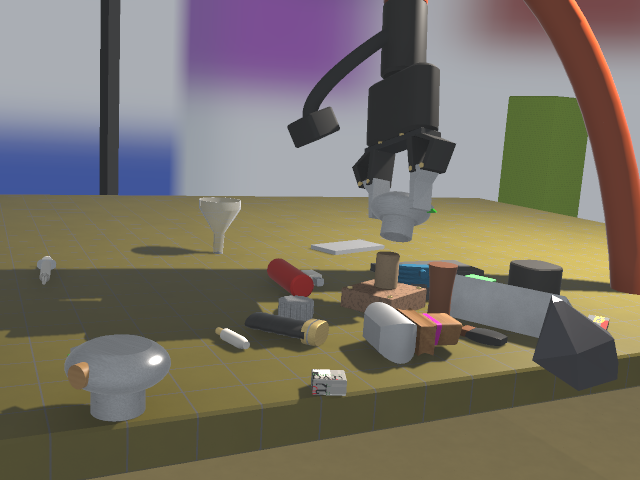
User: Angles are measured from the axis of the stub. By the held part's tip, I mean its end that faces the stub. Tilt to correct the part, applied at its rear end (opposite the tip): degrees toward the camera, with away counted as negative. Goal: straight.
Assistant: 26°
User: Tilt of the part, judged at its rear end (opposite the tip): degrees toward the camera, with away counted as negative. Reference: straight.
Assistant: -26°
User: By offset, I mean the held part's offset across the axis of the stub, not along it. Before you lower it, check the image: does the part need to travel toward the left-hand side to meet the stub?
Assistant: Yes
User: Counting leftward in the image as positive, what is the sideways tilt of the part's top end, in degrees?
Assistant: -5°
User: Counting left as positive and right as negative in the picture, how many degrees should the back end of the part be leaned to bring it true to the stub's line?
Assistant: 5°
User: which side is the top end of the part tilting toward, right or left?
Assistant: right
